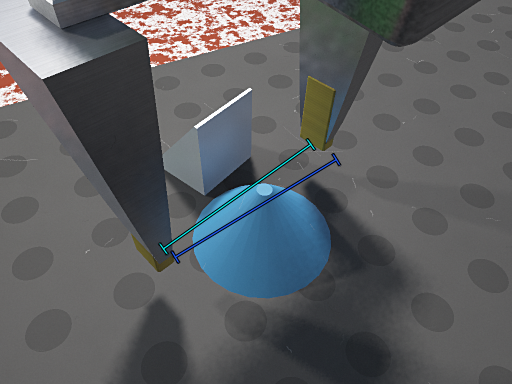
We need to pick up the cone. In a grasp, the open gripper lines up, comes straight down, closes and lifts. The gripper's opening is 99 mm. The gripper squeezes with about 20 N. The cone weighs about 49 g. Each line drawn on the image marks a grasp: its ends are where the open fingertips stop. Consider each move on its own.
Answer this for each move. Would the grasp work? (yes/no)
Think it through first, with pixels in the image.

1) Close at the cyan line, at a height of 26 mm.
Open fingertips: (163, 248) and (310, 144)
Way in: clear.
The fingers overlap it by 9 mm from their tips.
They meet a corner or a slope.
That's too steep for friction to hold.
Answer: no

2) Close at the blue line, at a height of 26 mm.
Open fingertips: (175, 257) and (336, 159)
Way in: clear.
The fingers overlap it by 10 mm from their tips.
They meet a corner or a slope.
That's too steep for friction to hold.
Answer: no
